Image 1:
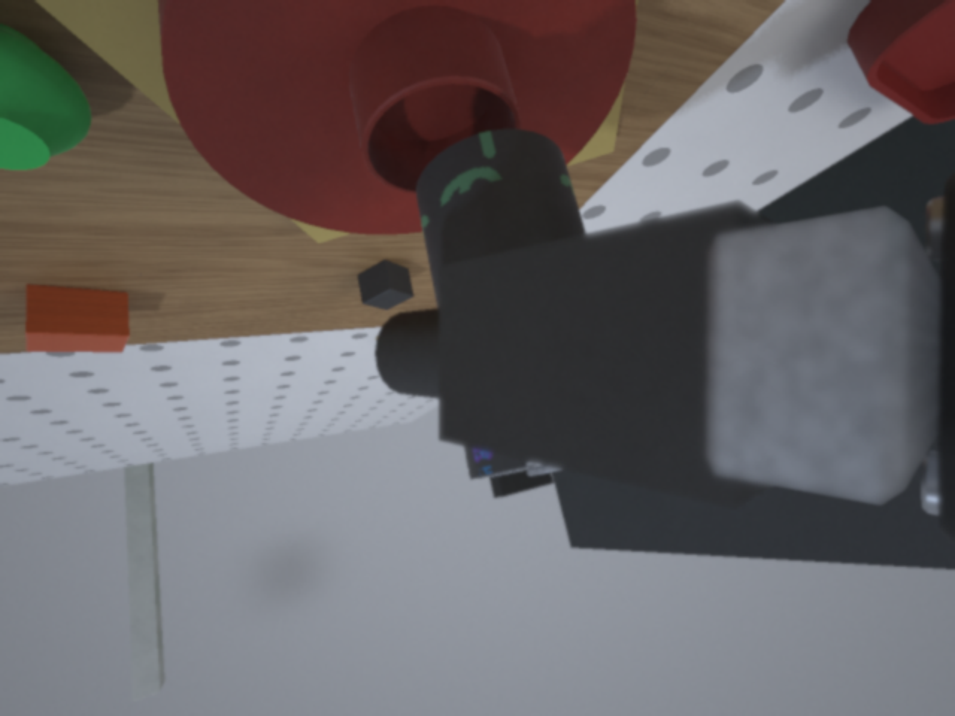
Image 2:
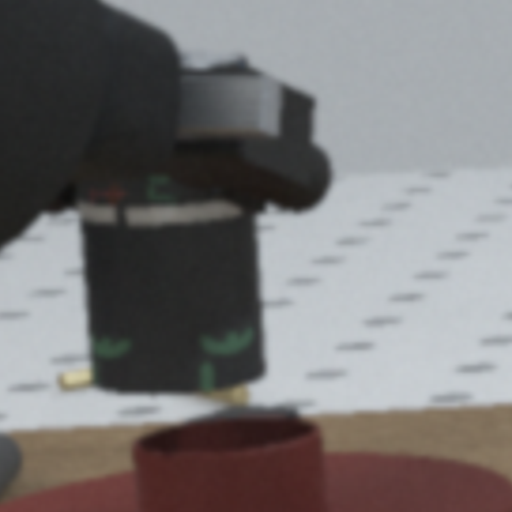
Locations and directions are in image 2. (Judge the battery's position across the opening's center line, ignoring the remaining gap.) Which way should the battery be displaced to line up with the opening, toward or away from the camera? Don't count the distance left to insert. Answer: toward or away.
away

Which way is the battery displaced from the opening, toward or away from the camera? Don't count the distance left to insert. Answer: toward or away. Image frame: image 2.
toward

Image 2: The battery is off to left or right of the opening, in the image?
Left

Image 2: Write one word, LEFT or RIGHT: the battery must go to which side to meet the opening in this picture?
RIGHT

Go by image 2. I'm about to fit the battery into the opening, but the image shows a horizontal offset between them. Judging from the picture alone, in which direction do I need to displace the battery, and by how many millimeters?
Right, 8 mm.
